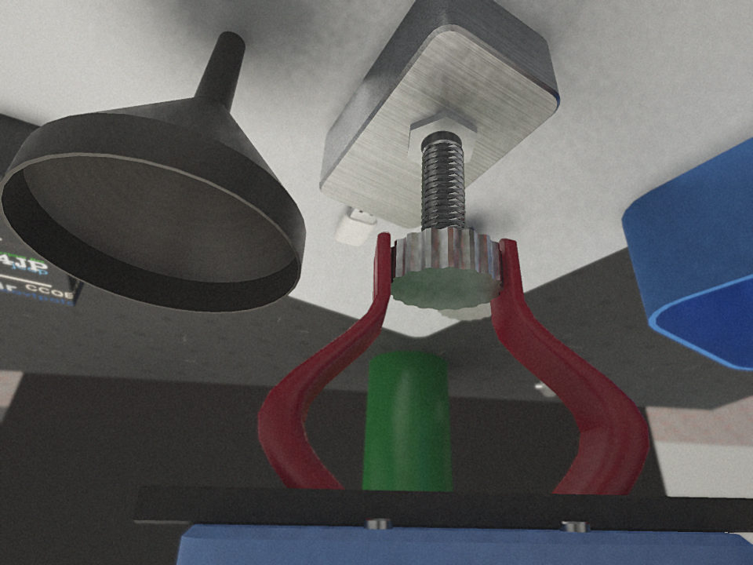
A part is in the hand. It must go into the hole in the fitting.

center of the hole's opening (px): (441, 146)
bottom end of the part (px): (442, 152)
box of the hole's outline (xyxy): [420, 130, 462, 161]
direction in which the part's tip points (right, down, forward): [0.05, -0.92, 0.39]
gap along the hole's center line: 0.0109 m
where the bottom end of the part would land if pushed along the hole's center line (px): (441, 125)
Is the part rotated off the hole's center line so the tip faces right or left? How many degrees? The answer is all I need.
1.3° right
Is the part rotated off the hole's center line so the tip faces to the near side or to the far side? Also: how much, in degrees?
6.6° to the near side
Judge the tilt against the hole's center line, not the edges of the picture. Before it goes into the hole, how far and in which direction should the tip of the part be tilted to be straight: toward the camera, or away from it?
6.6° away from the camera
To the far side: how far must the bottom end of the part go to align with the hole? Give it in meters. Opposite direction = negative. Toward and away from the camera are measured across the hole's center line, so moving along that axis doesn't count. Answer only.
0.0083
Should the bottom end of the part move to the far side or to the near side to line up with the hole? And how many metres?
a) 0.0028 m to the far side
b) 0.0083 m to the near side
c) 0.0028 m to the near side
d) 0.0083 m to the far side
d
